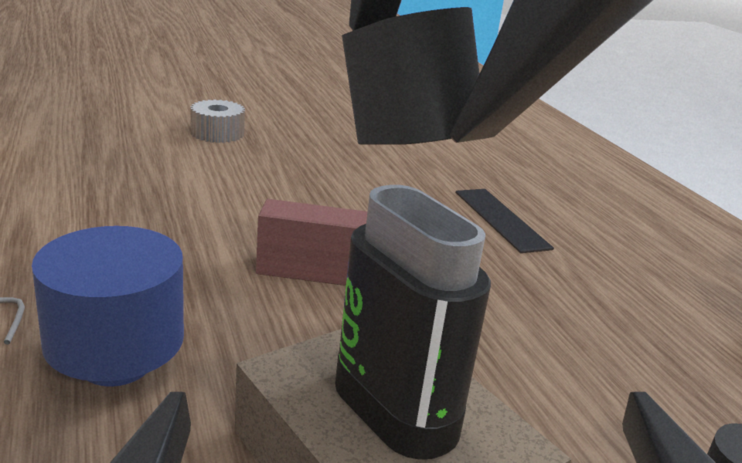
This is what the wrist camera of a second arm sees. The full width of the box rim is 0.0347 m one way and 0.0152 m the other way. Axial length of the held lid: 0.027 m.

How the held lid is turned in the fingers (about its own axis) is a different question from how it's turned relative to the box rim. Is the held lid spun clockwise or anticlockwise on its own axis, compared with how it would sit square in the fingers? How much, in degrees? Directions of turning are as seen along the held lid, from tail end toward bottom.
Clockwise, 10°
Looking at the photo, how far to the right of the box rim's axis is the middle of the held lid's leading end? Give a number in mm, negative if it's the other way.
-4
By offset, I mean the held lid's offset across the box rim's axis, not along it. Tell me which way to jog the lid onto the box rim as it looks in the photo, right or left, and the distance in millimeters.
Right, 4 millimeters
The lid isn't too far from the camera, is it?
Yes, it is.
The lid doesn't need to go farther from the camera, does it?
No, it doesn't.
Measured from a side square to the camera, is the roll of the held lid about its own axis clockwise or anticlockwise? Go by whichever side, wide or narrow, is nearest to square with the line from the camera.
Anticlockwise
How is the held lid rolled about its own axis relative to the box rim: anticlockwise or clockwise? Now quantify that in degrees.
Clockwise, 11°
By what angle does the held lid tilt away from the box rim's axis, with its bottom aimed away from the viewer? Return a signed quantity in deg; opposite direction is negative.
-15
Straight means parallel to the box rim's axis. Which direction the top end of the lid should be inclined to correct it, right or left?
It should be inclined to the right.
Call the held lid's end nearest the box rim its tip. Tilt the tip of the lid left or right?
Left
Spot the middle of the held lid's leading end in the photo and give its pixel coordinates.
x=418, y=137
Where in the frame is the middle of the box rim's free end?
x=425, y=213
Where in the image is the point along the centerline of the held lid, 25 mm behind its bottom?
x=403, y=30
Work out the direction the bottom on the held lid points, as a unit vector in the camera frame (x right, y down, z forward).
[0.15, 0.97, 0.17]
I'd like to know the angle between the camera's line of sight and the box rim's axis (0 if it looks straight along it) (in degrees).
65°
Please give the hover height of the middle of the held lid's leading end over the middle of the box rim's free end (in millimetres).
17 mm
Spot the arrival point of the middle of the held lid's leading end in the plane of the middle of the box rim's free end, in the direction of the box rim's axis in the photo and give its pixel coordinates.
x=409, y=204
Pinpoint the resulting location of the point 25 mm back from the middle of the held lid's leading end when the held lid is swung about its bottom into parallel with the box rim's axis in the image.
x=433, y=32
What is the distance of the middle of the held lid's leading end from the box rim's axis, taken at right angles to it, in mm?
6 mm
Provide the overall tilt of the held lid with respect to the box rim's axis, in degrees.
22°
